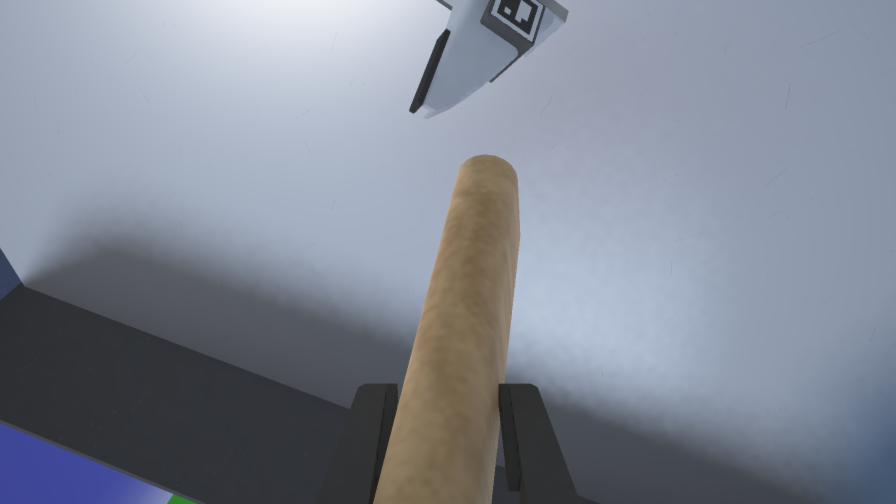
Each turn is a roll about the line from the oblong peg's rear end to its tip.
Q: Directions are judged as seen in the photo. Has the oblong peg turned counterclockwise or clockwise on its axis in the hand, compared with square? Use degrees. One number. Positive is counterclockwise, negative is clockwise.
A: 7
